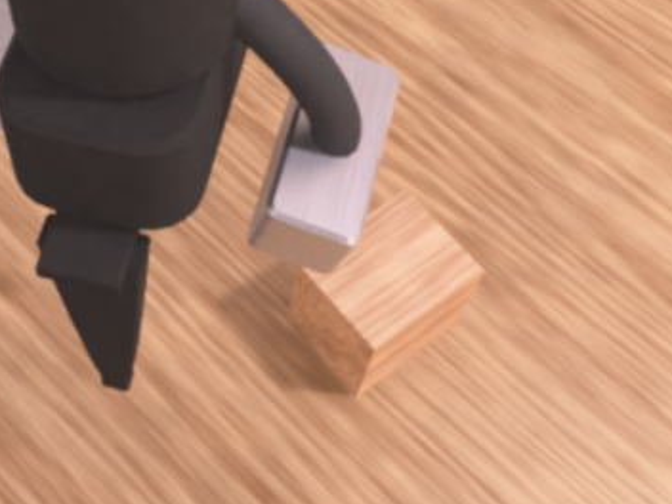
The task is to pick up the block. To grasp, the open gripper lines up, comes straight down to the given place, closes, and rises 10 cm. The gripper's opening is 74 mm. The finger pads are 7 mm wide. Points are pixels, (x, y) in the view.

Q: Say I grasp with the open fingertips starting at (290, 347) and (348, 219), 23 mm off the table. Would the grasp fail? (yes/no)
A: yes
